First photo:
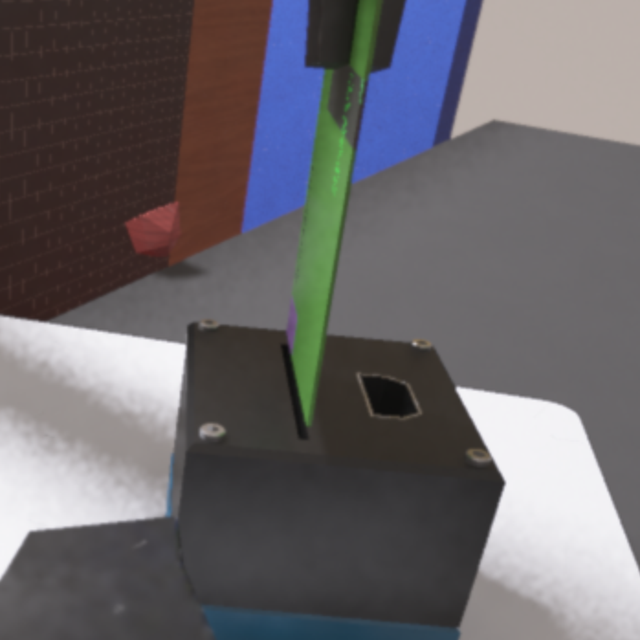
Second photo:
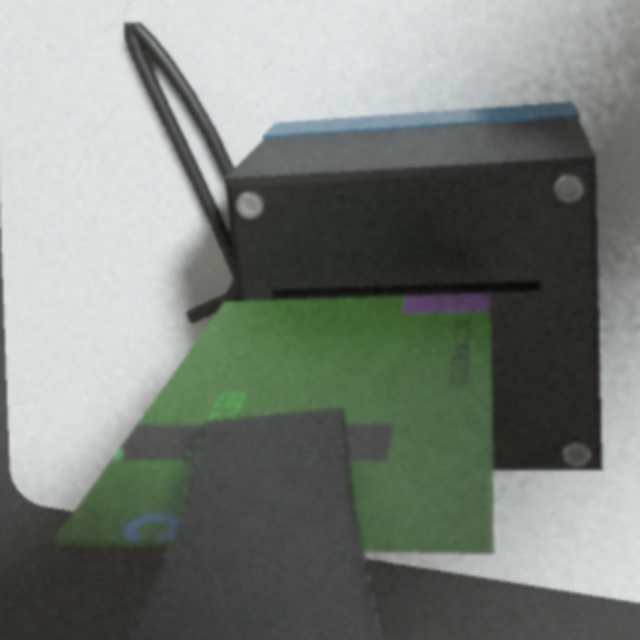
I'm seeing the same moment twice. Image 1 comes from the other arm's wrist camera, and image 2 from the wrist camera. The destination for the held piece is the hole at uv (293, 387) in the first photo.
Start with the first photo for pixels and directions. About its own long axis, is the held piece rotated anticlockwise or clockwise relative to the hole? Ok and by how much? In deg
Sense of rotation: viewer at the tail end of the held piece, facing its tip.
0°
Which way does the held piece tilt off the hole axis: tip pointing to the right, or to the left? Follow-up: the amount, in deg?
1° right
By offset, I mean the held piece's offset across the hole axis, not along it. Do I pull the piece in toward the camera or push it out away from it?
Push it out away from the camera, 9.2 mm.
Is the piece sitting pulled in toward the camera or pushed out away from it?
Pulled in toward the camera, 9.2 mm.
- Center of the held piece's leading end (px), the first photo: (297, 374)
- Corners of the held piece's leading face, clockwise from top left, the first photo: (286, 333), (290, 333), (310, 424), (306, 424)
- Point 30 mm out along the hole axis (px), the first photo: (315, 265)
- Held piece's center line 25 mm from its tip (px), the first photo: (313, 267)
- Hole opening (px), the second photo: (402, 290)
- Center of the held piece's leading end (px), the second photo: (353, 299)
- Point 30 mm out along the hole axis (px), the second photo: (389, 350)
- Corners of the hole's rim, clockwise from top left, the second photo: (271, 289), (539, 280), (540, 291), (272, 299)
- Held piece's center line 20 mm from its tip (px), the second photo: (339, 337)
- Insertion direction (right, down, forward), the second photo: [0.19, -0.29, 0.94]
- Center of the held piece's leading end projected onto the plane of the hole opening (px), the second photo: (357, 287)
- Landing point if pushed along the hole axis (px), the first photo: (292, 403)
